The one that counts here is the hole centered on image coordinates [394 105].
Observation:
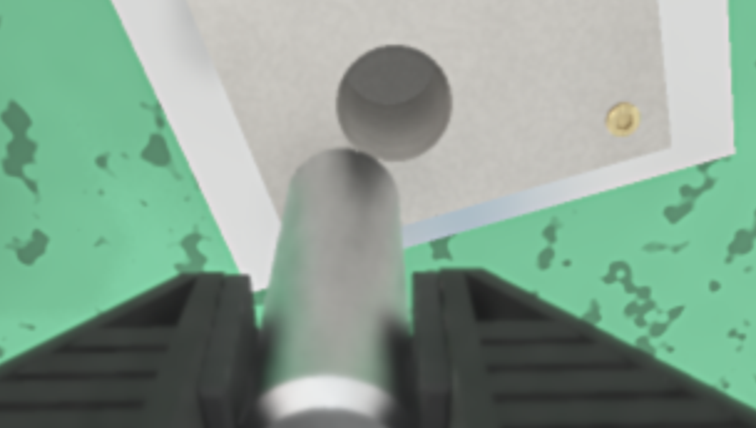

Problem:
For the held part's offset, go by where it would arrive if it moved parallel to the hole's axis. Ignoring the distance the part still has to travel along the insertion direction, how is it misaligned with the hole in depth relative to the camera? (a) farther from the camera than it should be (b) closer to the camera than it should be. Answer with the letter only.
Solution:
a
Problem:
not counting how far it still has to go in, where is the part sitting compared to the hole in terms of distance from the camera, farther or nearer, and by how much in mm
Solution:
farther, 10 mm
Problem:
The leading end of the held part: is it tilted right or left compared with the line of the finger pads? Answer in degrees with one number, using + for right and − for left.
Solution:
0
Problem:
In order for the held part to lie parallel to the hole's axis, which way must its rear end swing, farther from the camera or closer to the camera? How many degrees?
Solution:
0°
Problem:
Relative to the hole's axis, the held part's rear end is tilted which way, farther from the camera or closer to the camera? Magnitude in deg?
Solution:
0°
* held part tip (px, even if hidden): [343, 198]
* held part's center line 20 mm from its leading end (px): [338, 278]
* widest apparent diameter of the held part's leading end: 88 px
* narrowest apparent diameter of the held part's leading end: 82 px
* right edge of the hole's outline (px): [452, 105]
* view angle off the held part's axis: 23°
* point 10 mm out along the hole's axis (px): [397, 134]
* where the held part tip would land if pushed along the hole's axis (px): [343, 186]
